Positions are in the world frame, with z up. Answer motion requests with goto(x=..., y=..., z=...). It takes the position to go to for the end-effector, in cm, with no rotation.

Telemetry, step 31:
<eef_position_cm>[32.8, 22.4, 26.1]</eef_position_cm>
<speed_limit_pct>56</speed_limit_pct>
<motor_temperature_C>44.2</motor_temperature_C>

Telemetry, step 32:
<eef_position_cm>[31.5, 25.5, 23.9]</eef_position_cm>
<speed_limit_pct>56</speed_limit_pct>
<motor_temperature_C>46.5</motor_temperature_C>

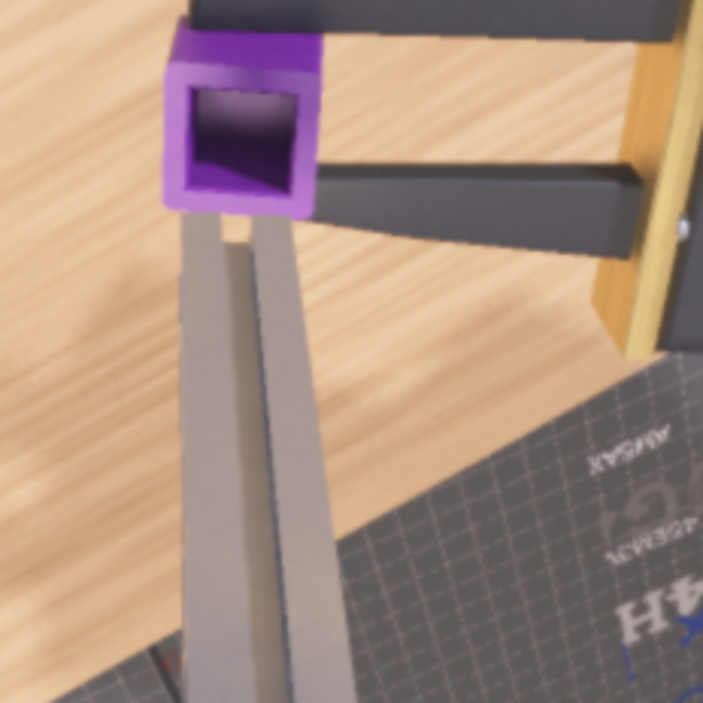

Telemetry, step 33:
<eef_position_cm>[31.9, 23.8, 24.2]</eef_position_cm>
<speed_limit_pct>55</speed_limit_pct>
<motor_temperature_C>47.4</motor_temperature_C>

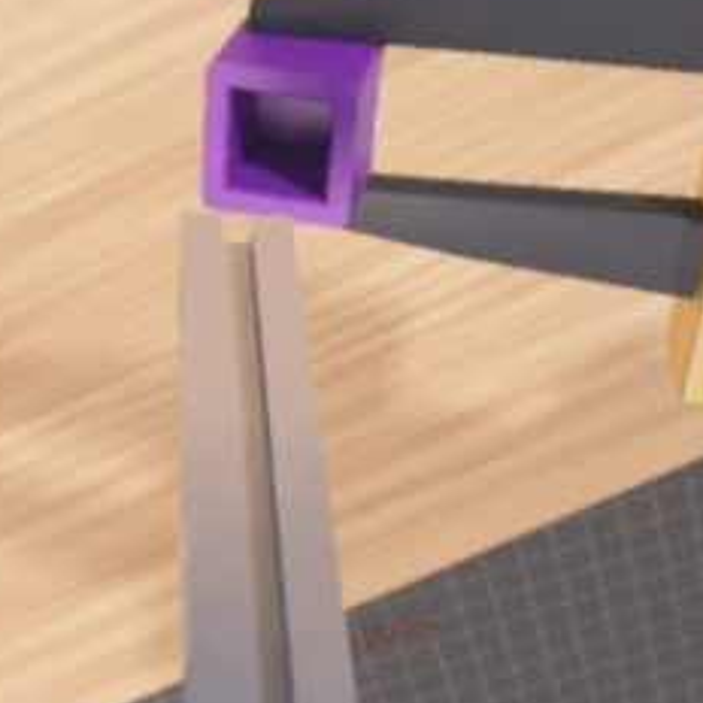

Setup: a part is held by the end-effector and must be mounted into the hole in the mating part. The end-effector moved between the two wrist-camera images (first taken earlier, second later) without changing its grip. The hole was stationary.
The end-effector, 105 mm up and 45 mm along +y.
goto(x=31.9, y=28.3, z=34.7)
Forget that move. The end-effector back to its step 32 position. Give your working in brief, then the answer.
Now at [31.9, 23.8, 24.2]
Move by [-0.4, 1.7, -0.3]
x: 31.9 - 0.4 = 31.5
y: 23.8 + 1.7 = 25.5
z: 24.2 - 0.3 = 23.9
Answer: goto(x=31.5, y=25.5, z=23.9)
